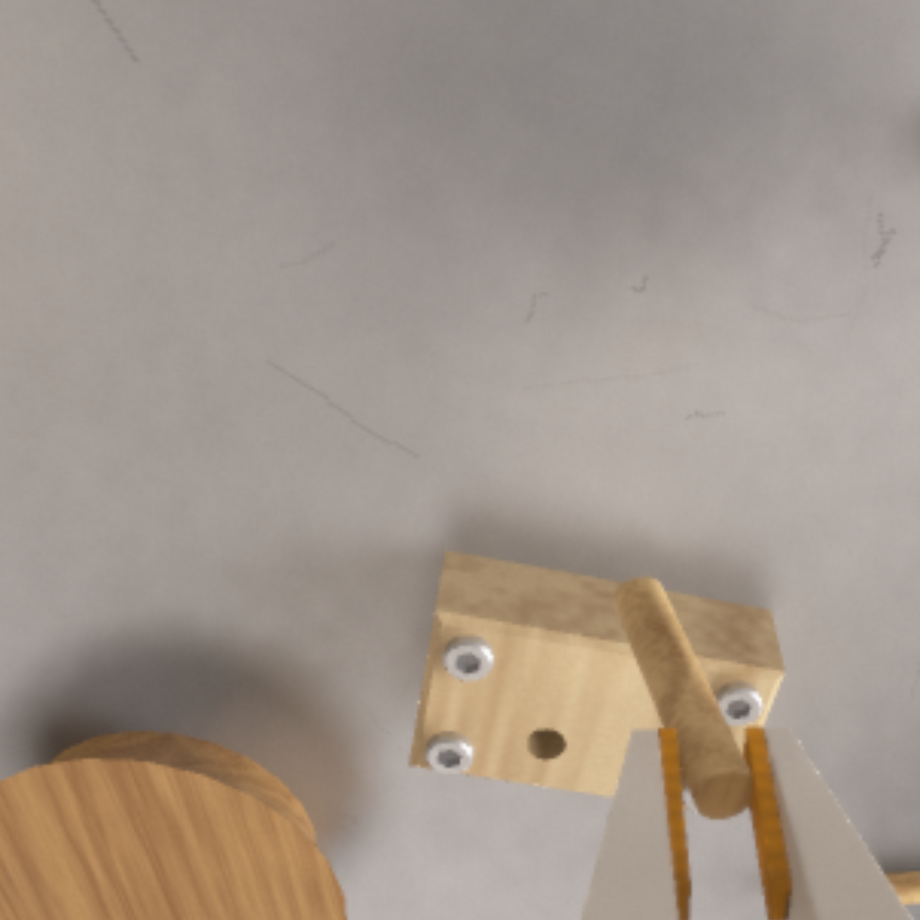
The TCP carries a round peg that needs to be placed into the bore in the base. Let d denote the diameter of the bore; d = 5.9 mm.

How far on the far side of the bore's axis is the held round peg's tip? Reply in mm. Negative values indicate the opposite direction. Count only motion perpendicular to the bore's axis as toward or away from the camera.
-41.7
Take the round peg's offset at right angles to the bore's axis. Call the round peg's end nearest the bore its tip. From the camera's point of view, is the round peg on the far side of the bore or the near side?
The near side
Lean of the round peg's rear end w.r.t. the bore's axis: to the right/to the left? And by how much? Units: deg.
Right, 12°
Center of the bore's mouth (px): (545, 744)
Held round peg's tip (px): (639, 598)
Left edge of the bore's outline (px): (525, 744)
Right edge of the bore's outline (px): (566, 744)
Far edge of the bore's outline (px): (546, 759)
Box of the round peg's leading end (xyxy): [614, 576, 664, 620]
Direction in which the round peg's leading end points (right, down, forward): [-0.22, -0.59, 0.78]
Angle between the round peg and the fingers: 12°
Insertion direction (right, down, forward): [-0.01, -0.60, 0.80]
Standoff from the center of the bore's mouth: 24.1 mm
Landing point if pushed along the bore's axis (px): (631, 490)
